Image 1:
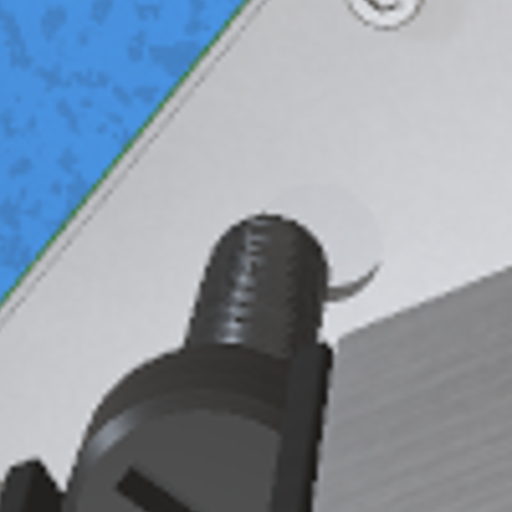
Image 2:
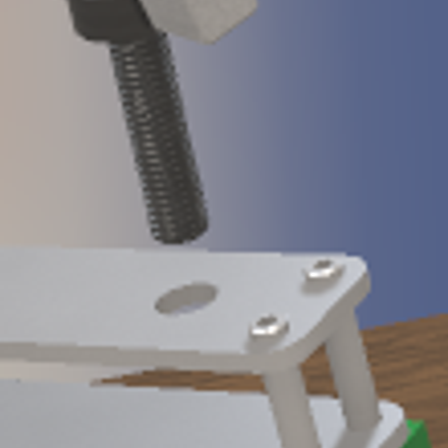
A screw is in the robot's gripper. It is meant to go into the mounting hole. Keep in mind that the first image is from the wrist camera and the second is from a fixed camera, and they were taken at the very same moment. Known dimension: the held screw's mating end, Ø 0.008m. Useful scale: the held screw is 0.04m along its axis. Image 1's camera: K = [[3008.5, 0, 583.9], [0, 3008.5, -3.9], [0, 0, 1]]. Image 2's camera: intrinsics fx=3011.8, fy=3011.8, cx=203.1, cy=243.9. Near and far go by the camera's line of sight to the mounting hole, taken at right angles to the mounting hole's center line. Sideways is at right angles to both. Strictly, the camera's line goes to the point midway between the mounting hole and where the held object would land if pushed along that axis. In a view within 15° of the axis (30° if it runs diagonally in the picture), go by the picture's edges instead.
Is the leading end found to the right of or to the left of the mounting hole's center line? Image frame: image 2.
right

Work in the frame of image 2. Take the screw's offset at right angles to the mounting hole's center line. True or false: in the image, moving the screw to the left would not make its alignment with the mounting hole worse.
True

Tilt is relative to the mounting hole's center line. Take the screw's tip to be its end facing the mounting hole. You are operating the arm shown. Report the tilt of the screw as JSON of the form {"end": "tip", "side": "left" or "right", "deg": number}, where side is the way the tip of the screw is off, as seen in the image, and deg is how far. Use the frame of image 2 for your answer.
{"end": "tip", "side": "left", "deg": 3}

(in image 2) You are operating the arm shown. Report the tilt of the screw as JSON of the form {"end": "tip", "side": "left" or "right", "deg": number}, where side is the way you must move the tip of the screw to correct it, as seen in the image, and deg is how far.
{"end": "tip", "side": "right", "deg": 3}

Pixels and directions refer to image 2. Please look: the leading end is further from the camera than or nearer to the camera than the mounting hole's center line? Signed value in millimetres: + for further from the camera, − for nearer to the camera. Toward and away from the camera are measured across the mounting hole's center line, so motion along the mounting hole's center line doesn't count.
2

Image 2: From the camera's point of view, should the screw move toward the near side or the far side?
Toward the near side.

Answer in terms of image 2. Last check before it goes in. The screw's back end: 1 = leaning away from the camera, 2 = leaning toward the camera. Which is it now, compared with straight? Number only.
2
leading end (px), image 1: (269, 269)
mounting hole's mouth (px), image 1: (319, 243)
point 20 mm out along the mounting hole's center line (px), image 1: (262, 365)
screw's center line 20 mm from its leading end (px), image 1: (240, 387)
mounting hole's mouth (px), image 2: (186, 299)
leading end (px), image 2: (180, 229)
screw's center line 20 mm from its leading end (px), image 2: (151, 99)
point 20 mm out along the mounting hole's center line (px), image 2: (148, 165)
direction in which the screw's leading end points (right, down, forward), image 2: [0.19, 0.84, 0.50]
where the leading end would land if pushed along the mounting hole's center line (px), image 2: (198, 290)
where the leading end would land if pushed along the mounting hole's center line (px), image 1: (295, 217)
